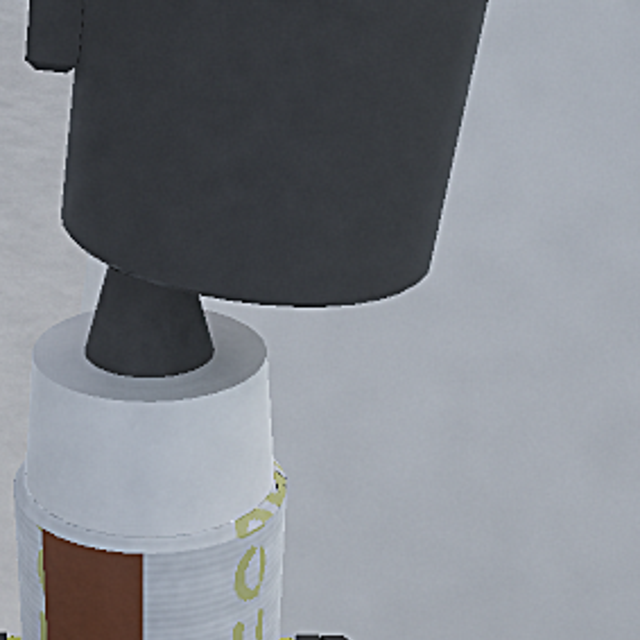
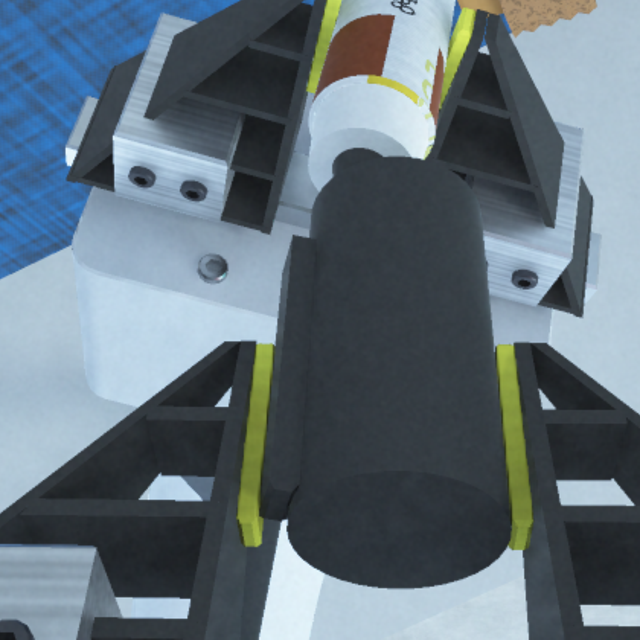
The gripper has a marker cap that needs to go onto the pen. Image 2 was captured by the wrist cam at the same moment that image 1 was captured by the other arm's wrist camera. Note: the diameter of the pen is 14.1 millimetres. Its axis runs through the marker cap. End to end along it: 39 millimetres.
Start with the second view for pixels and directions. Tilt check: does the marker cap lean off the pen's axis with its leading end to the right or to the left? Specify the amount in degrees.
7 degrees left
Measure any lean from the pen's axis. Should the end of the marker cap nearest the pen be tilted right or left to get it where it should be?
right
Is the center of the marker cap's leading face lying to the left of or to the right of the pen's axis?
Right
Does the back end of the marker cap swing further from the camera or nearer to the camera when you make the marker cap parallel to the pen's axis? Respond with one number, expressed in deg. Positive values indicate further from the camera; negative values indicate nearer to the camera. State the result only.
+1
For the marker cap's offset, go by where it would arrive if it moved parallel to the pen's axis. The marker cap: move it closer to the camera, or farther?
Closer
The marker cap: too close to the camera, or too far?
Too far
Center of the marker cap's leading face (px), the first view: [244, 239]
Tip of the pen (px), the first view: [149, 261]
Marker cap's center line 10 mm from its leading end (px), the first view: [275, 41]
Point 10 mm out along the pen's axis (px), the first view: [148, 67]
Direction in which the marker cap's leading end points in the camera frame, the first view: [-0.10, 0.86, 0.50]
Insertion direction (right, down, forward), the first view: [0.02, 0.85, 0.52]
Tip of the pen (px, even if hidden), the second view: [355, 200]
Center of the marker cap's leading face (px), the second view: [395, 221]
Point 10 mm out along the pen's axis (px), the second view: [342, 262]
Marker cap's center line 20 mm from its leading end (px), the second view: [397, 358]
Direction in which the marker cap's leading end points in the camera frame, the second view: [0.03, -0.71, 0.70]
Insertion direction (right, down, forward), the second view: [0.15, -0.71, 0.69]
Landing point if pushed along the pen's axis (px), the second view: [397, 213]
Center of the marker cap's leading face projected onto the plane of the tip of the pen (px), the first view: [243, 263]
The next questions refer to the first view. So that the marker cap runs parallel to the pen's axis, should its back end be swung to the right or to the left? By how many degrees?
7 degrees left
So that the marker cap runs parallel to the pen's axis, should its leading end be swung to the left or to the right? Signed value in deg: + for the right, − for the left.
+7
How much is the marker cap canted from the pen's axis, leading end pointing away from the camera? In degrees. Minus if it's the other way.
-2
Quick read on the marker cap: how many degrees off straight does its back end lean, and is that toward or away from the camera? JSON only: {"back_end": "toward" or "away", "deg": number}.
{"back_end": "away", "deg": 2}
